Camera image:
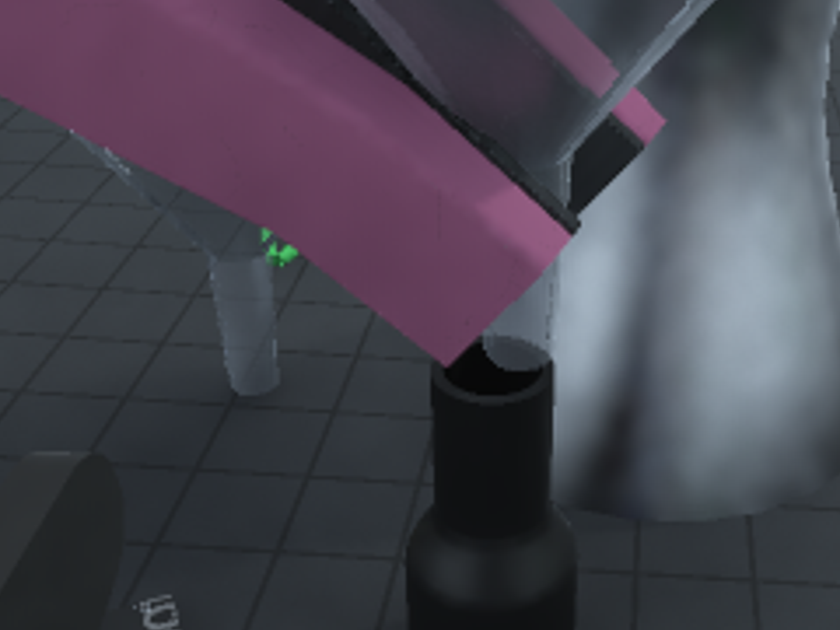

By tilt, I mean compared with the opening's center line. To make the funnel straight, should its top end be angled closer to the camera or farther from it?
It should be angled farther from the camera.
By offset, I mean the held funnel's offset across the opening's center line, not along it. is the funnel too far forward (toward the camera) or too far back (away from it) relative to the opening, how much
too far back, 2.0 mm
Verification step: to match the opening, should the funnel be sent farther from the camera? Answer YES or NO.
NO
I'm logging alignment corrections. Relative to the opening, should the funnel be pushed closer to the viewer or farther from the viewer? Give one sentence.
It should be pushed closer to the viewer.
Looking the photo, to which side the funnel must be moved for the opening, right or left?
Left
